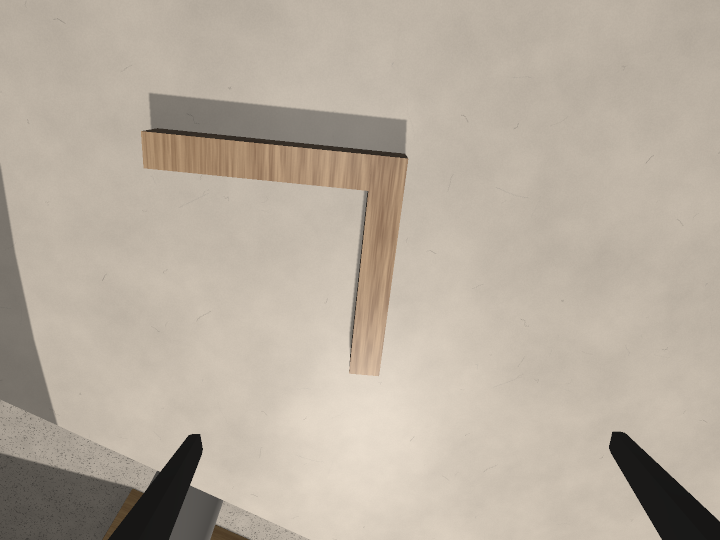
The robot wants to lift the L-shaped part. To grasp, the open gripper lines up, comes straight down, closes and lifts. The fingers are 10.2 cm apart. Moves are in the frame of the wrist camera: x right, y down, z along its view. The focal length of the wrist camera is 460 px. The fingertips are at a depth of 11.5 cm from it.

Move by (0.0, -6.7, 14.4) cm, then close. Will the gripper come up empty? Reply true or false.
false

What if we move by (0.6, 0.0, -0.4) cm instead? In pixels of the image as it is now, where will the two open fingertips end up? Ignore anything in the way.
(219, 448) and (645, 446)

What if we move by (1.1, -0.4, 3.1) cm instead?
(271, 392) and (593, 390)
